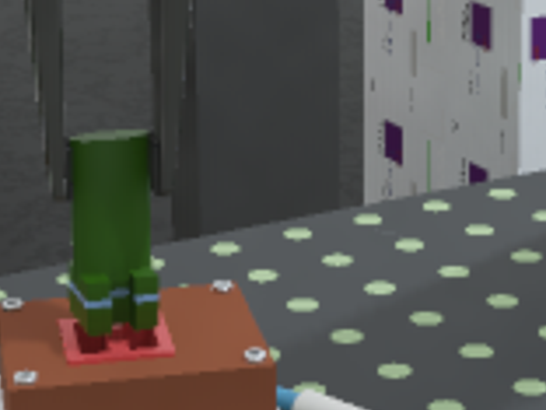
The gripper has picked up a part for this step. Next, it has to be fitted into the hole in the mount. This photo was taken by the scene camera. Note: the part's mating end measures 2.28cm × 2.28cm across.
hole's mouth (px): (115, 335)
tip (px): (114, 320)
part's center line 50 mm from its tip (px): (110, 166)
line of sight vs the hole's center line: 66 deg
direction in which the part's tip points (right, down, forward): [0.01, 0.96, 0.27]
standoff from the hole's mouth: 4.0 mm
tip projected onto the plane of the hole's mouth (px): (114, 332)

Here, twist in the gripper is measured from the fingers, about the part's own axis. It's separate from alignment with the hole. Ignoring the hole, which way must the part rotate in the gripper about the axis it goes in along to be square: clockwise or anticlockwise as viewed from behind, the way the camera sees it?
clockwise

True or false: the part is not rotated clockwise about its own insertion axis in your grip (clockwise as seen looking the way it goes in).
True

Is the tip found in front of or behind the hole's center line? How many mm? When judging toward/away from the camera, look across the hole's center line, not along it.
Hard to tell from this view: somewhere between 1.0 mm in front and 11.0 mm behind. A closer look or another angle would help.

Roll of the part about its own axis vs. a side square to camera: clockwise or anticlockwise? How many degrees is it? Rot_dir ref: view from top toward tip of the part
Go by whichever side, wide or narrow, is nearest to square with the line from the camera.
anticlockwise, 15 deg

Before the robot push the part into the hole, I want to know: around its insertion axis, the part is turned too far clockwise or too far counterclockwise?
Too far counterclockwise

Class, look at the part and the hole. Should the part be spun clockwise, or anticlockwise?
clockwise
